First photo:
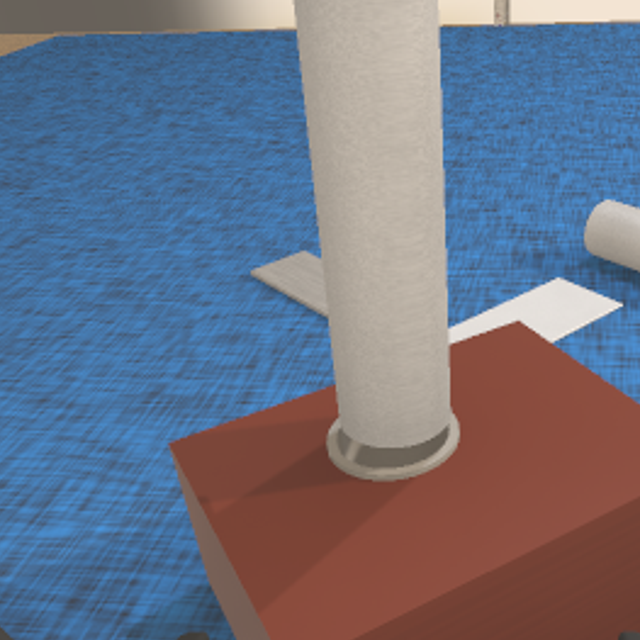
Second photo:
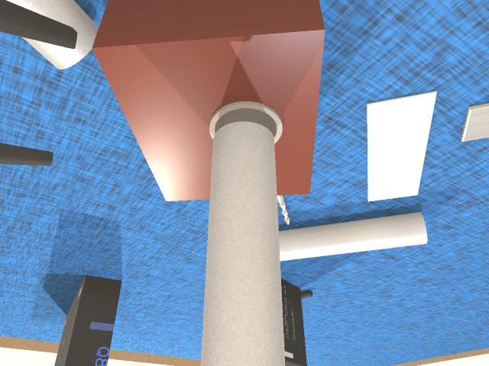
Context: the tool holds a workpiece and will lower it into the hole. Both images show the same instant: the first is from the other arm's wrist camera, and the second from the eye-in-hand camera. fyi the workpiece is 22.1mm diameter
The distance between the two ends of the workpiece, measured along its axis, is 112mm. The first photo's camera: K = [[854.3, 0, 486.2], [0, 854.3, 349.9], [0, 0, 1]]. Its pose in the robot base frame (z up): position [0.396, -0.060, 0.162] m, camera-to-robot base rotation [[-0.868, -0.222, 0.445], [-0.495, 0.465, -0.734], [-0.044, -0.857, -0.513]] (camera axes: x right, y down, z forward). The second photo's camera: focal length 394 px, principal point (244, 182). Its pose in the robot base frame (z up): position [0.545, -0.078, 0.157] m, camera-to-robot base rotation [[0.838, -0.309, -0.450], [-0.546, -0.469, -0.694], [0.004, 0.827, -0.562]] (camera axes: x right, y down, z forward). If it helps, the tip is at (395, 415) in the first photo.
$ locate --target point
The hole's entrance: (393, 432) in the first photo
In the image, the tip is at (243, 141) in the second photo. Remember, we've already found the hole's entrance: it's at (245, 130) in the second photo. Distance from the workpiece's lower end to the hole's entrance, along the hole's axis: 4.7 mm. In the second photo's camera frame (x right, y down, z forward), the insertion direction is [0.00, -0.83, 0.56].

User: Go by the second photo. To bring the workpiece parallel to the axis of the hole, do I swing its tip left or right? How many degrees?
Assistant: 0°
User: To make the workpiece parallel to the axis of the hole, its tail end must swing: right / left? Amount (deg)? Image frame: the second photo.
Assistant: 0°
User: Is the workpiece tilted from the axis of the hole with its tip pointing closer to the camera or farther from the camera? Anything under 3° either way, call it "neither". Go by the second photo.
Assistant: neither
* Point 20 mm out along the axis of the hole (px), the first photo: (382, 348)
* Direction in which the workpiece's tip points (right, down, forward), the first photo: [0.00, 0.87, 0.50]
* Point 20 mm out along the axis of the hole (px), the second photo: (246, 174)
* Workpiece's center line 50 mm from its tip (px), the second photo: (243, 276)
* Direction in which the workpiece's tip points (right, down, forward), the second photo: [0.00, -0.85, 0.53]
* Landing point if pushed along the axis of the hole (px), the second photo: (243, 131)
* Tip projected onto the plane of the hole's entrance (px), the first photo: (397, 433)
